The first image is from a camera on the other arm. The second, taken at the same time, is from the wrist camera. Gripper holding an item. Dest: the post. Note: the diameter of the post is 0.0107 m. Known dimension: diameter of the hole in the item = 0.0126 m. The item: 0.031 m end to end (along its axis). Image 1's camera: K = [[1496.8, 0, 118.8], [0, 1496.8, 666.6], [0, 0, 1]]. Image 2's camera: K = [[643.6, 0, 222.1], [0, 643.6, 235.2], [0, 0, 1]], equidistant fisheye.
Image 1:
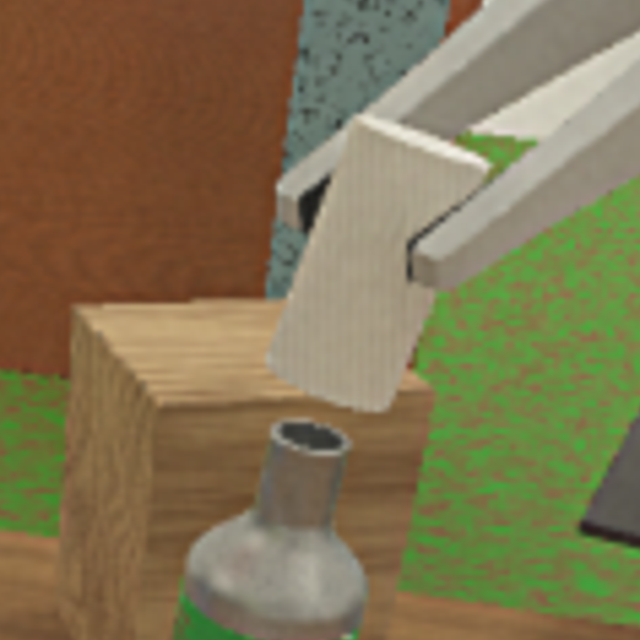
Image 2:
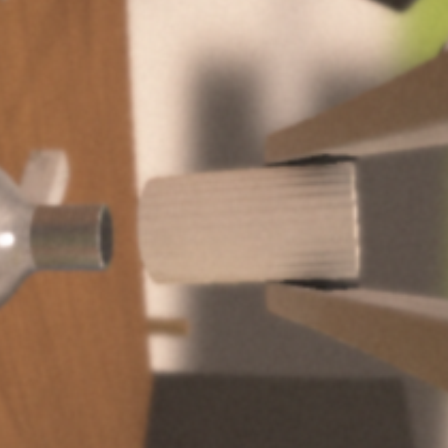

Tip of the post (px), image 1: (310, 436)
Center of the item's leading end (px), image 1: (327, 382)
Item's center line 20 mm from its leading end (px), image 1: (387, 229)
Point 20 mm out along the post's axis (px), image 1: (346, 287)
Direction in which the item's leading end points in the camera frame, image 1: [-0.30, 0.84, 0.45]
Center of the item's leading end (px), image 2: (156, 230)
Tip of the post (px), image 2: (106, 237)
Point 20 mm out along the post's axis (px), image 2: (233, 236)
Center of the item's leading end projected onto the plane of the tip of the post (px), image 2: (107, 231)
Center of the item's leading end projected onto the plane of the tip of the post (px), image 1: (313, 439)
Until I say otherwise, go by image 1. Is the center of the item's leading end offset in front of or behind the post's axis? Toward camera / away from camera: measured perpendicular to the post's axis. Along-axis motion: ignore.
In front
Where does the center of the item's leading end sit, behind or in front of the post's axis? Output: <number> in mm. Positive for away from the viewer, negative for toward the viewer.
-0.9
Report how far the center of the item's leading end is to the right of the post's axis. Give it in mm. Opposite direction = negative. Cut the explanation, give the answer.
0.4
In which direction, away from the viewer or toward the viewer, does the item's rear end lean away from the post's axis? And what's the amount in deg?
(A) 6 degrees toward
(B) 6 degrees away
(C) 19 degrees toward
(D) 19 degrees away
B
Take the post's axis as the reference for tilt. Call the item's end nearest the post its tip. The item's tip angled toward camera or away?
toward
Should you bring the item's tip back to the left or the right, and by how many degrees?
The right, 8°
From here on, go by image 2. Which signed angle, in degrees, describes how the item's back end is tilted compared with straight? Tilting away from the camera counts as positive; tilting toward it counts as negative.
-9°
